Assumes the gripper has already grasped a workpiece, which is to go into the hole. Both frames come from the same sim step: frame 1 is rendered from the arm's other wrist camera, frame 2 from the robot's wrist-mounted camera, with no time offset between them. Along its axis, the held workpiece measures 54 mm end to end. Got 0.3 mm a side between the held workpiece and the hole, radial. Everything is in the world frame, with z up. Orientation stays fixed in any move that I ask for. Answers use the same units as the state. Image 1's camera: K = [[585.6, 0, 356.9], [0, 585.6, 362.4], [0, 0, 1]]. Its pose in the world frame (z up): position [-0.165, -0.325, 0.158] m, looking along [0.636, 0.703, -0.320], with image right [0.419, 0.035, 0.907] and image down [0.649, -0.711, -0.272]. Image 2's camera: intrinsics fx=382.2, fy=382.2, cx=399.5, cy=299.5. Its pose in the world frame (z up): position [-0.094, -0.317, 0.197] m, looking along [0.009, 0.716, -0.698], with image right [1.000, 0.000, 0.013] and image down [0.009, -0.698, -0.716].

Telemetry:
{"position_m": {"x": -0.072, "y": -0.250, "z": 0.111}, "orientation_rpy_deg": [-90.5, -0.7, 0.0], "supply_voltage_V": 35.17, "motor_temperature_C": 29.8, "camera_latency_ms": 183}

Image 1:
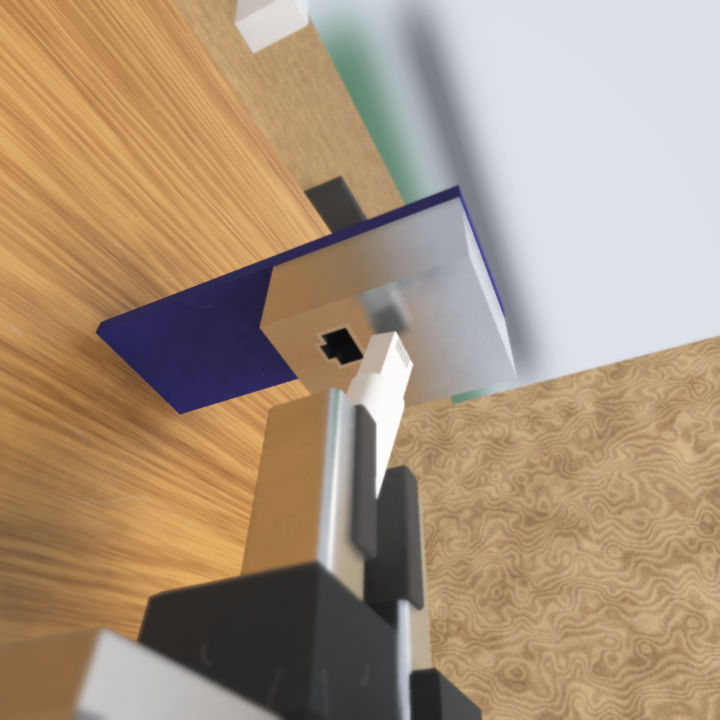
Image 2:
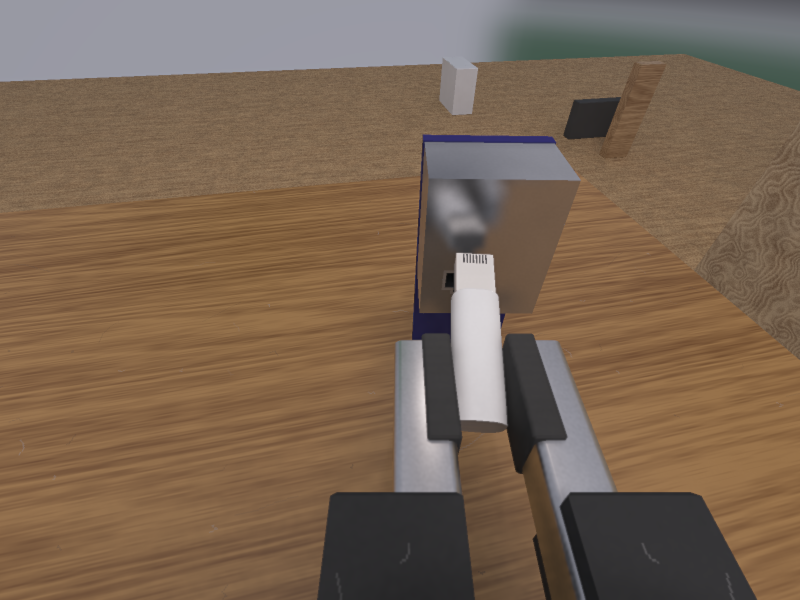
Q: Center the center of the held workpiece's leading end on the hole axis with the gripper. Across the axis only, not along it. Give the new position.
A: {"x": -0.073, "y": -0.250, "z": 0.097}

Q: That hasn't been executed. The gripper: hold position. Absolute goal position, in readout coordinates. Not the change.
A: {"x": -0.072, "y": -0.250, "z": 0.111}
